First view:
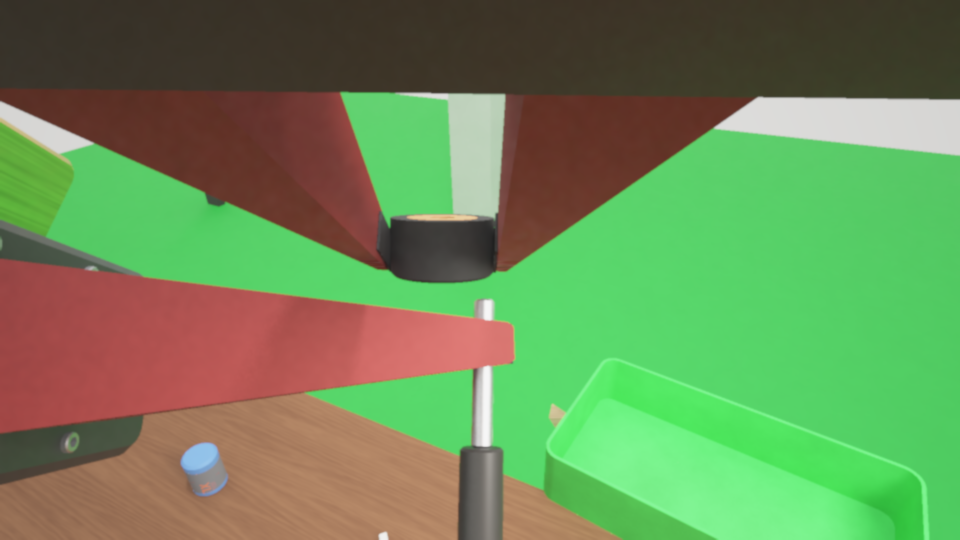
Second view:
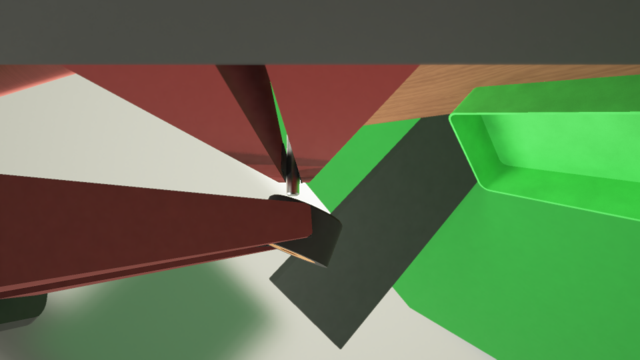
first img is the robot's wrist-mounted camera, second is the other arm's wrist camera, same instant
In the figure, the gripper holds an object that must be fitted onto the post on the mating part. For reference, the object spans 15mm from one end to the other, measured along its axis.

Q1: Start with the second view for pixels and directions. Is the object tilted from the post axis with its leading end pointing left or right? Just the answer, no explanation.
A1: right

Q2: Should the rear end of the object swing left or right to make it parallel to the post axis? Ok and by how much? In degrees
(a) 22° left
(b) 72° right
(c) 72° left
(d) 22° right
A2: d

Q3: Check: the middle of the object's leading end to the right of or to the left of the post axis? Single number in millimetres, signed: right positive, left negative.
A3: 5.0

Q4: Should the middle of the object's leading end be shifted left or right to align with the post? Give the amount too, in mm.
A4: left, 5.0 mm

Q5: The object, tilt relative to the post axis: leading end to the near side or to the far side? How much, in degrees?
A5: far side, 1°

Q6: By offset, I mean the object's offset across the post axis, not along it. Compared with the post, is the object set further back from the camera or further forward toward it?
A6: Further forward

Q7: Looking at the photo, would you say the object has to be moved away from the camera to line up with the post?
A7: Yes
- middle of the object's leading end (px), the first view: (442, 274)
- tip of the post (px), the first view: (484, 299)
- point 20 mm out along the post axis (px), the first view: (485, 223)
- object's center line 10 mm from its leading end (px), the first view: (442, 236)
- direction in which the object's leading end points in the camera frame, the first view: [-0.01, 0.99, 0.17]
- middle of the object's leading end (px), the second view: (306, 210)
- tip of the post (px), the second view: (292, 195)
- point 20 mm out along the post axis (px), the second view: (291, 250)
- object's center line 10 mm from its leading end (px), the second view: (295, 238)
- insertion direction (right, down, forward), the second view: [0.00, -0.97, 0.24]
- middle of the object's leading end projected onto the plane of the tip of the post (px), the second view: (306, 189)
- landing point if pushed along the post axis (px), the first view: (441, 301)
